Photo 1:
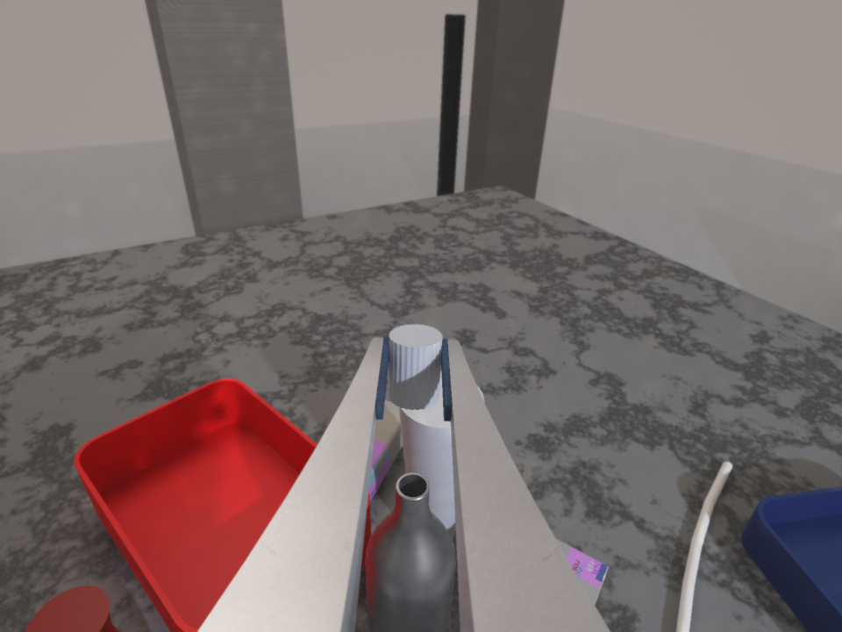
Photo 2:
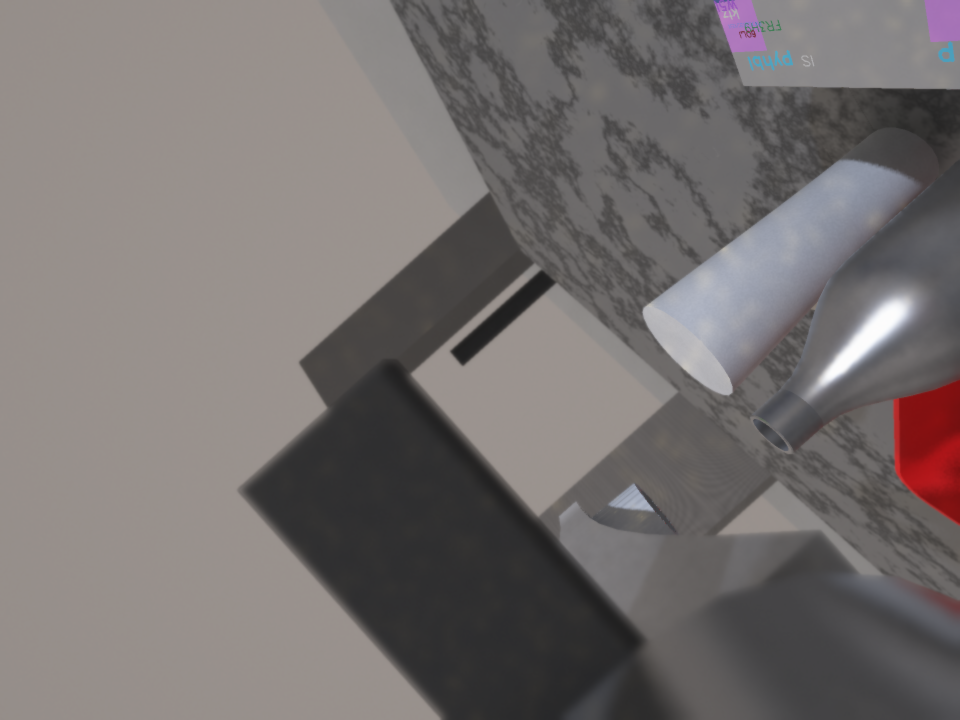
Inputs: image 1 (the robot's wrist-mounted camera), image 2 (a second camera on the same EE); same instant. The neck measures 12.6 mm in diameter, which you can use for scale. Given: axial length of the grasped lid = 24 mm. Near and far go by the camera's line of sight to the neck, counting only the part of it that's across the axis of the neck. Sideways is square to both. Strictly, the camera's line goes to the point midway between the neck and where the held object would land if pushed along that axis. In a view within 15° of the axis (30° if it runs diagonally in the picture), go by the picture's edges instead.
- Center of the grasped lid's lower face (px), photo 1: x=413, y=395
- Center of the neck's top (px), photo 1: x=412, y=485
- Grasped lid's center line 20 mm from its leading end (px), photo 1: x=415, y=345
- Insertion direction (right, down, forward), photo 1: [-0.03, 0.85, 0.52]
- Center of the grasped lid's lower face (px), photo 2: x=657, y=510
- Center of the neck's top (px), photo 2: x=770, y=435
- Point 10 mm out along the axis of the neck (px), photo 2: x=739, y=462
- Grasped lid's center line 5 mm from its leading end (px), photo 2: x=642, y=521
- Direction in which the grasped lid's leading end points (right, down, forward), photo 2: [0.74, -0.66, -0.14]
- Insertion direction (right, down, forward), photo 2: [0.75, -0.67, 0.00]
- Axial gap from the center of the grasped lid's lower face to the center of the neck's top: 31.8 mm
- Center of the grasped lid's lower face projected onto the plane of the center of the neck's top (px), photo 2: x=747, y=430
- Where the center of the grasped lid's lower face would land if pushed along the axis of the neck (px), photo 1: x=412, y=459
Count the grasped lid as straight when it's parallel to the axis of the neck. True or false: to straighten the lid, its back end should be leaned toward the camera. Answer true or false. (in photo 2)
true
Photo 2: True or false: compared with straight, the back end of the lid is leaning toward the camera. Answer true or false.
false
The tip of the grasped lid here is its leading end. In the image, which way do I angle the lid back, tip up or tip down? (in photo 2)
Tip up
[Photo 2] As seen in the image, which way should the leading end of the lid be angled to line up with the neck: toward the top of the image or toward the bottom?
top
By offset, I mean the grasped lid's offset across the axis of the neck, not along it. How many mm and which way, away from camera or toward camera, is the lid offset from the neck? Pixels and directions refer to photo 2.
12.0 mm away from the camera.
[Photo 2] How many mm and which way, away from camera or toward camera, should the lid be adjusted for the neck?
12.0 mm toward the camera.
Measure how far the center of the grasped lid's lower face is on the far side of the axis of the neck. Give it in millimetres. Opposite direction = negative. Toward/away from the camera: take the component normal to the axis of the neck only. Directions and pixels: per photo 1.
12.8
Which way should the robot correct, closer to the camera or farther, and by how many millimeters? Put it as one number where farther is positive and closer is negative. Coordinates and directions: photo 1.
-12.8 mm
